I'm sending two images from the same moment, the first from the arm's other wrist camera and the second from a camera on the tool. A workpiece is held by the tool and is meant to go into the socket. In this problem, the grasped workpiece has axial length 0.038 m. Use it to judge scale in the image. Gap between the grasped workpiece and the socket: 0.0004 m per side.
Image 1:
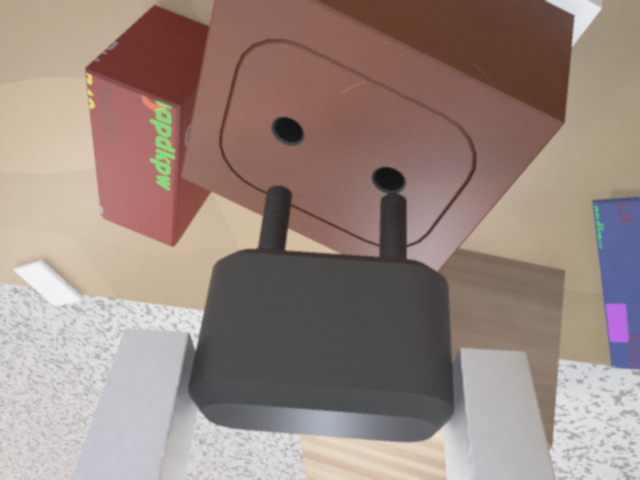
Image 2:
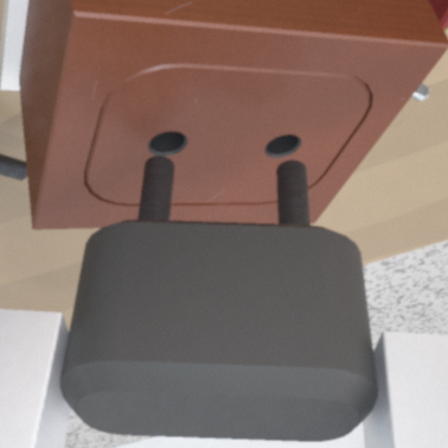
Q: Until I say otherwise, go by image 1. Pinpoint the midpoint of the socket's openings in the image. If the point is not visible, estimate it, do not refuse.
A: (338, 156)
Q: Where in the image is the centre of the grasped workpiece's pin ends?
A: (336, 195)
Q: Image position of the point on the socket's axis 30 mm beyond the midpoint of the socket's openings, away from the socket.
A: (274, 289)
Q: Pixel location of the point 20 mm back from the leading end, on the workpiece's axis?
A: (328, 301)
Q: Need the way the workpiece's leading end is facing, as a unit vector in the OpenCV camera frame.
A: [0.08, -0.83, 0.55]
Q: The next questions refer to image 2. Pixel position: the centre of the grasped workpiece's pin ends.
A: (225, 165)
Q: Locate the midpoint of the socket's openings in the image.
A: (227, 145)
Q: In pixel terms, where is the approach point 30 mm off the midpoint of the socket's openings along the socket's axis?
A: (276, 326)
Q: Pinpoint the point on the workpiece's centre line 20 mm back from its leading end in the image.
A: (222, 281)
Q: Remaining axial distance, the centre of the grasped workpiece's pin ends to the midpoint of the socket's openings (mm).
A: 6 mm
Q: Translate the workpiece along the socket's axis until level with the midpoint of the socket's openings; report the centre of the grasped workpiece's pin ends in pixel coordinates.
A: (217, 133)
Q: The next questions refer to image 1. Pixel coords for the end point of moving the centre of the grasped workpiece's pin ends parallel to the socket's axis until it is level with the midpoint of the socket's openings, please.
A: (346, 173)
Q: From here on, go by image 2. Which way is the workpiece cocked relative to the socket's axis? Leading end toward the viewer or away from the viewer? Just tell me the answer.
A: away
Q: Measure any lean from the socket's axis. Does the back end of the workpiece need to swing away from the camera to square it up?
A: Yes
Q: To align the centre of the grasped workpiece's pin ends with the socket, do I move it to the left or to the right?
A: right
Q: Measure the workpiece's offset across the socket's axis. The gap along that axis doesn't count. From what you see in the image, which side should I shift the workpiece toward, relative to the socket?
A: The right
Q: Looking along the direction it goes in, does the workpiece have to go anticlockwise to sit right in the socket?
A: No
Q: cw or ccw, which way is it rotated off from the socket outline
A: ccw
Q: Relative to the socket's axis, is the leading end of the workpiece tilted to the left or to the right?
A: right
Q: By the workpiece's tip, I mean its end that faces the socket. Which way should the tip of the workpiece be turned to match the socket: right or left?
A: Left
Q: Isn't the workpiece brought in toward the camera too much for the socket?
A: Yes
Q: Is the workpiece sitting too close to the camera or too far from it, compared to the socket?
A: Too close
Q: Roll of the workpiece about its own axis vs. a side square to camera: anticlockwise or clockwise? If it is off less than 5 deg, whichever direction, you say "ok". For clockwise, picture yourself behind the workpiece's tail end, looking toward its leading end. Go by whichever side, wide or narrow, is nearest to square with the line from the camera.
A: ok
